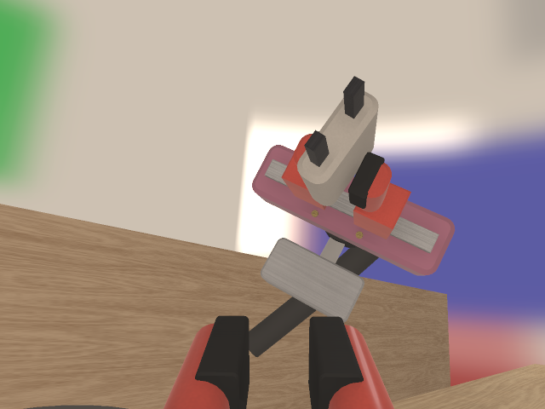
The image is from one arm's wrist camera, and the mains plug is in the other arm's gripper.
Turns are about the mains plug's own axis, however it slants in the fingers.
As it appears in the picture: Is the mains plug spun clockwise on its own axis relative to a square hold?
yes
